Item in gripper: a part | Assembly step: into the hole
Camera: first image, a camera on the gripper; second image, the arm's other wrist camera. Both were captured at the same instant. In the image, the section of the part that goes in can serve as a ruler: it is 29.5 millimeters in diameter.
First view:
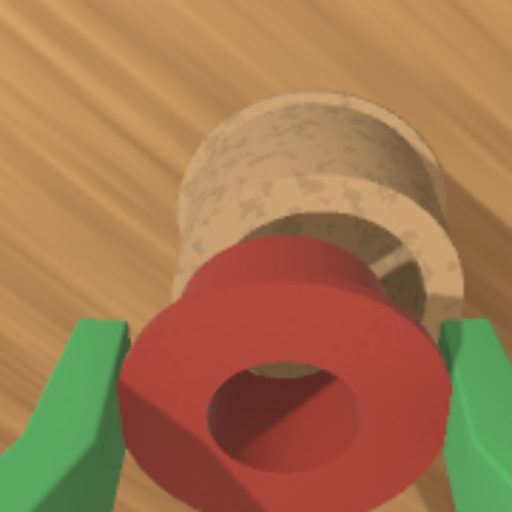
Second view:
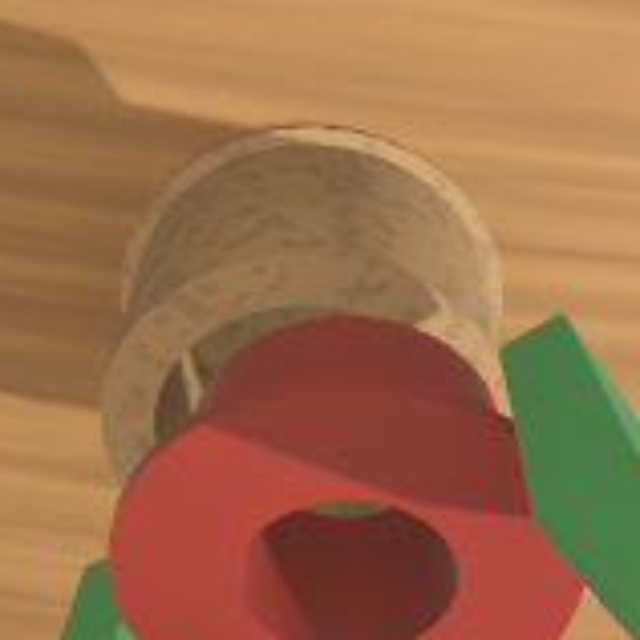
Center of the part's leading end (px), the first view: (284, 327)
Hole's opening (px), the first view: (318, 305)
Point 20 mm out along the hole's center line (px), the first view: (324, 396)
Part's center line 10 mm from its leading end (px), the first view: (284, 373)
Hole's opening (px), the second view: (306, 435)
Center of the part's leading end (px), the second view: (346, 445)
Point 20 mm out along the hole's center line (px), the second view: (301, 570)
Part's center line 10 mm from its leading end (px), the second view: (347, 512)
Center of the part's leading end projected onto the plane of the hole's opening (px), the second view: (346, 413)
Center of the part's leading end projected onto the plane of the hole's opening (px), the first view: (284, 305)
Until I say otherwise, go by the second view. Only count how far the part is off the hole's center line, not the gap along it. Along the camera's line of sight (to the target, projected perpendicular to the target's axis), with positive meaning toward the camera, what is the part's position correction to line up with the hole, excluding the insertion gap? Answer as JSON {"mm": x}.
{"mm": -2.8}
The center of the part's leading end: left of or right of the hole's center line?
Right
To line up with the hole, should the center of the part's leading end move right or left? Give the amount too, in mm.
3.9 mm left
